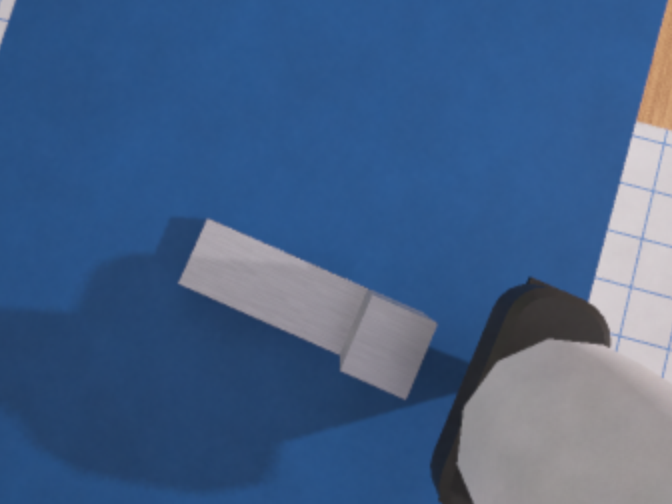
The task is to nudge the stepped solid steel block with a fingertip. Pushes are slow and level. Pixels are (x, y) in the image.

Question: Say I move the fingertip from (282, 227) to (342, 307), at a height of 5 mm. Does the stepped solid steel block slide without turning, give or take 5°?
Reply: No.
